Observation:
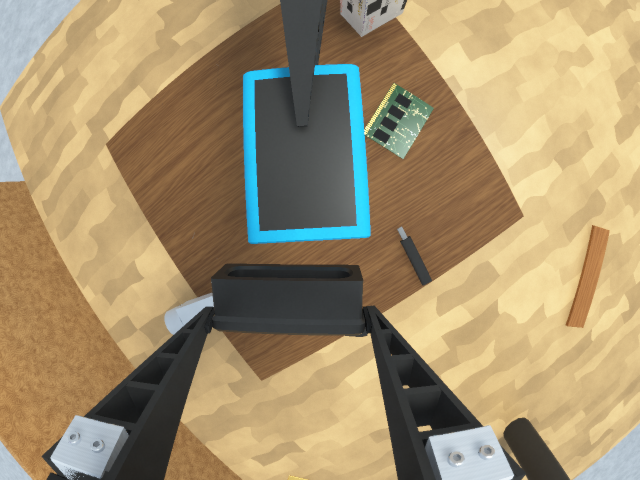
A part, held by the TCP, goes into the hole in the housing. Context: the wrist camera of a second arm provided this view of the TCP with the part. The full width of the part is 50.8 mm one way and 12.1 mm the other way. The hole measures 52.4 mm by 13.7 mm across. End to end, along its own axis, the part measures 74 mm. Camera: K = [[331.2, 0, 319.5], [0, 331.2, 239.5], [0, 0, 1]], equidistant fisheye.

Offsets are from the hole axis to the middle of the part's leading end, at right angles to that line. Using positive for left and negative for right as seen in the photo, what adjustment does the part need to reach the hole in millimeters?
+9.2 mm
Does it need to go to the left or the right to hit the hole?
left
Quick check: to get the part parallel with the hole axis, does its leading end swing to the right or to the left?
left
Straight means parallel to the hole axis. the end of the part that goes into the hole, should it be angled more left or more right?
left
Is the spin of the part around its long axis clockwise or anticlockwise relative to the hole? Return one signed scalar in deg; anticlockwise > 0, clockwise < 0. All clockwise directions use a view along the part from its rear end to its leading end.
1
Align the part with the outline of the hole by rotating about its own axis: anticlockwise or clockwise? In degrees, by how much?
1° clockwise
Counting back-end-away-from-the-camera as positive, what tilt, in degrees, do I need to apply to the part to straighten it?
-8 degrees
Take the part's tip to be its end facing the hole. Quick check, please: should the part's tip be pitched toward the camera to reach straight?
No
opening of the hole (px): (287, 271)
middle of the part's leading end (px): (309, 240)
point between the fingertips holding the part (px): (303, 127)
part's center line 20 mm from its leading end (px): (306, 191)
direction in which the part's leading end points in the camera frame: [0.05, 1.00, 0.07]
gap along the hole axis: 13.6 mm
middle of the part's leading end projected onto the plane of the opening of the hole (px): (309, 271)
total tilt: 8°
